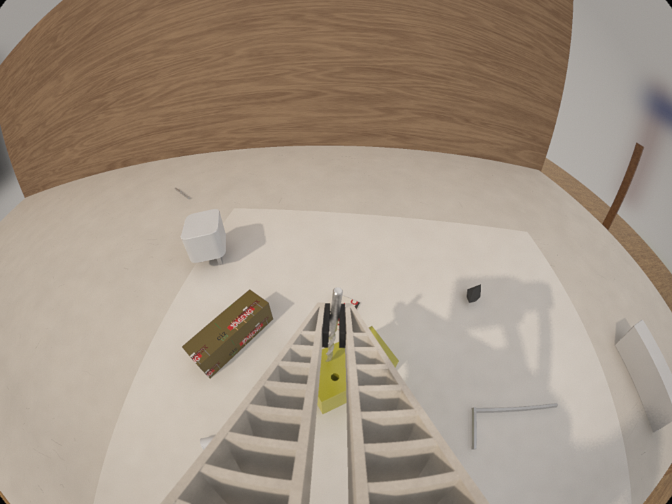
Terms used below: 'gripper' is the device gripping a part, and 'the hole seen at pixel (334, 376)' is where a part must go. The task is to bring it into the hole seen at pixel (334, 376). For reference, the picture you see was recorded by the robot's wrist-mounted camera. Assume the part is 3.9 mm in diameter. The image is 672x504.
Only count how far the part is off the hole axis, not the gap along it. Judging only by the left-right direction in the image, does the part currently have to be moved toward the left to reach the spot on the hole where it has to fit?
No
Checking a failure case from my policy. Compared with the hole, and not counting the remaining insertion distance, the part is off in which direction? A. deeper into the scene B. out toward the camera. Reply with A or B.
A
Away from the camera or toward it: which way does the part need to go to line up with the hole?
toward
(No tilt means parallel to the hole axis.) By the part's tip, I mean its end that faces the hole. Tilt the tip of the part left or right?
Right
